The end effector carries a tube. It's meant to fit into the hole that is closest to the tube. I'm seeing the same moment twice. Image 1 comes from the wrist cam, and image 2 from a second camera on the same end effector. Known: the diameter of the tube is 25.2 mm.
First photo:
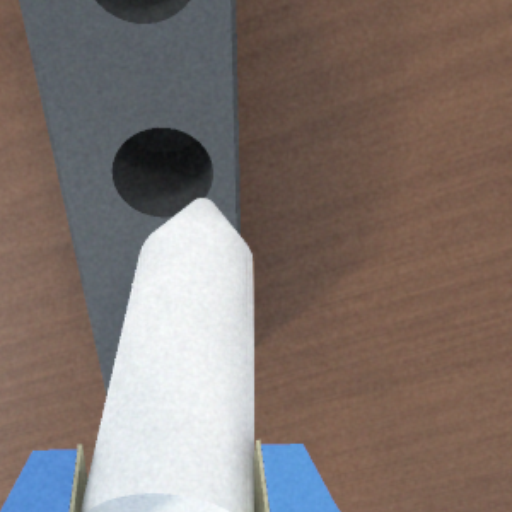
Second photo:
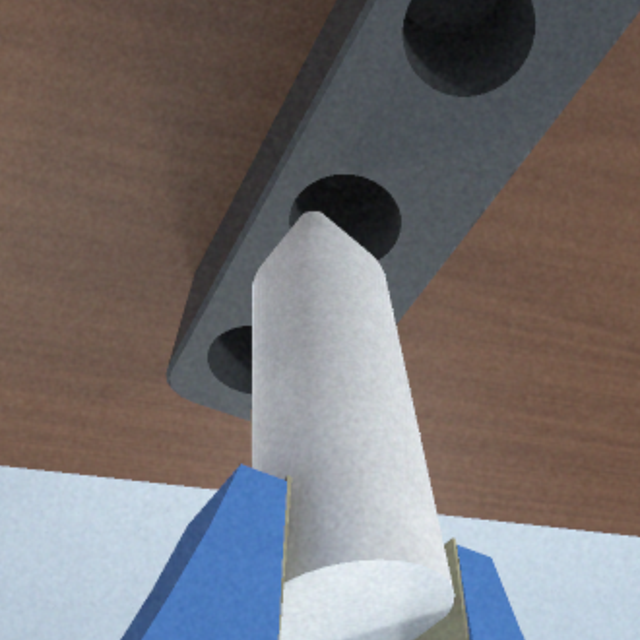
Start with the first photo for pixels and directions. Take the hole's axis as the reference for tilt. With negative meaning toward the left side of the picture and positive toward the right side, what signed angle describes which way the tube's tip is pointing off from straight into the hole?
+6.0°
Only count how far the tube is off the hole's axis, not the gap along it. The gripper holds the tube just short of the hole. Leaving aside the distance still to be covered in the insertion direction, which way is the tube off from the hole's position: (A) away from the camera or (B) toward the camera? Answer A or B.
A
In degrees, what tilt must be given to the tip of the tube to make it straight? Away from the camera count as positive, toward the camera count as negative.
+1.8°
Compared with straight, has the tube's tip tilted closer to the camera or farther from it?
Closer to the camera.
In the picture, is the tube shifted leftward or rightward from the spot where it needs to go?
It's shifted rightward.
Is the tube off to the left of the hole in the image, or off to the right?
It's off to the right.
